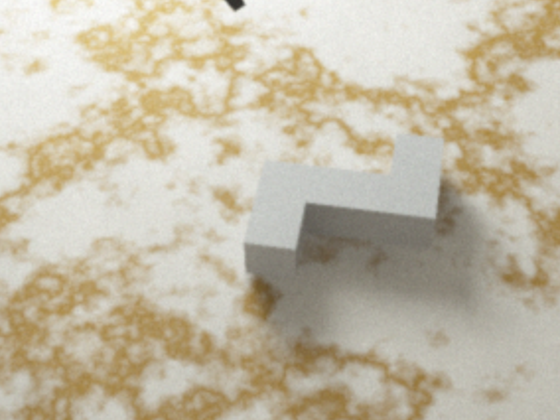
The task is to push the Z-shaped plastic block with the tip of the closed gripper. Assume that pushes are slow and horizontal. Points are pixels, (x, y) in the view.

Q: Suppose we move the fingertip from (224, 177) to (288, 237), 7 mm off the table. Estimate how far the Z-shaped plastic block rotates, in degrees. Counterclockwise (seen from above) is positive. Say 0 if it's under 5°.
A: 20
